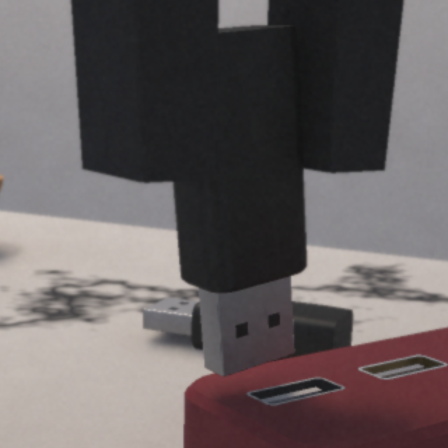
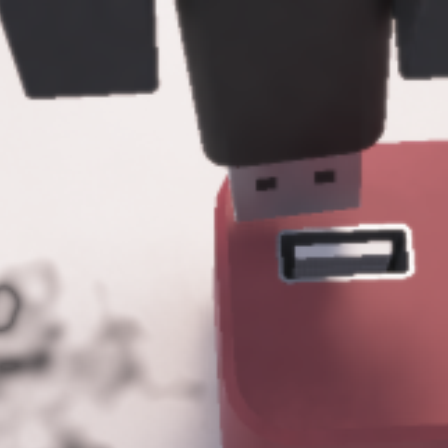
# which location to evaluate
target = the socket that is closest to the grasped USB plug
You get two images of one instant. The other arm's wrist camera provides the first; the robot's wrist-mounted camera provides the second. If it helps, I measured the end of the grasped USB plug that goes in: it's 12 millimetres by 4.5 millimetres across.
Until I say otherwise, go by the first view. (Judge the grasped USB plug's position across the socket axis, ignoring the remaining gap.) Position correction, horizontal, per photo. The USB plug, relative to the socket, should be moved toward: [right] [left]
Right
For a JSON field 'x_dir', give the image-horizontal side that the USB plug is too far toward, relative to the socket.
left
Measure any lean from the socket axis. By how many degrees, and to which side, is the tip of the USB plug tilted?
5.2° to the right
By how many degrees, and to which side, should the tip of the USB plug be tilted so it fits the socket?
5.2° to the left
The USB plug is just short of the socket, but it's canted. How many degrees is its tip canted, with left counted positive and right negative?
-5.2°
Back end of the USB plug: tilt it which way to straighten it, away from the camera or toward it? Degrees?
Away from the camera, 4.3°
